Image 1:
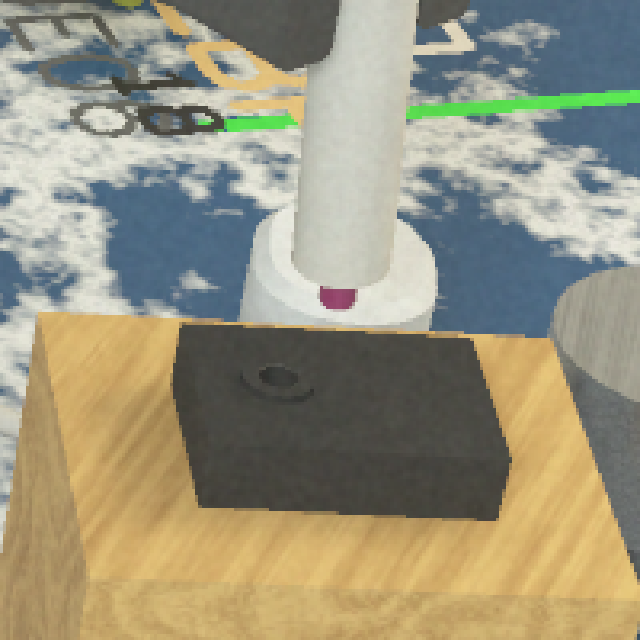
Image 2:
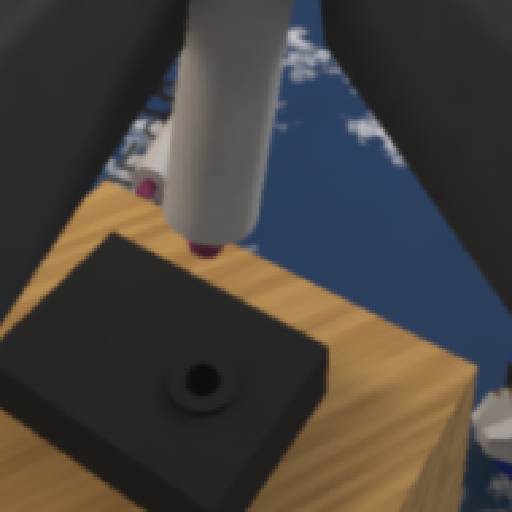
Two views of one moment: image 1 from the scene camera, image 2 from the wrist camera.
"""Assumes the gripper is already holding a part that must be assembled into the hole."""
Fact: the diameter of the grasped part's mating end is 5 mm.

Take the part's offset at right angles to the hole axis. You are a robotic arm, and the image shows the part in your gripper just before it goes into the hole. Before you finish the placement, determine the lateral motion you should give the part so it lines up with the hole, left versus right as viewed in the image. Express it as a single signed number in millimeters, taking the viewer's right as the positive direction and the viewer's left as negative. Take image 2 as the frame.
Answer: -1.1 mm
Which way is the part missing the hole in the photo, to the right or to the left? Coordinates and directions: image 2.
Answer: It's missing it to the right.
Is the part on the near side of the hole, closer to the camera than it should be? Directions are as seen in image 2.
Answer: No
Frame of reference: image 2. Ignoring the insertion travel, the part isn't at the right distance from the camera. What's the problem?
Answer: It's too far from the camera.
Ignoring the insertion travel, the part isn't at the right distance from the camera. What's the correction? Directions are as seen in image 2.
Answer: Bring it closer to the camera.
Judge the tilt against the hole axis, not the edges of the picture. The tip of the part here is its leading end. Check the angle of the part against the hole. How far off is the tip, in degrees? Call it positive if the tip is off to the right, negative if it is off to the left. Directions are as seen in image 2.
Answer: -8°
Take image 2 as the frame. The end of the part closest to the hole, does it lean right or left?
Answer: It leans left.
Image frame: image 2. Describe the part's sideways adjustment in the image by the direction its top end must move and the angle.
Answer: Left, 8°
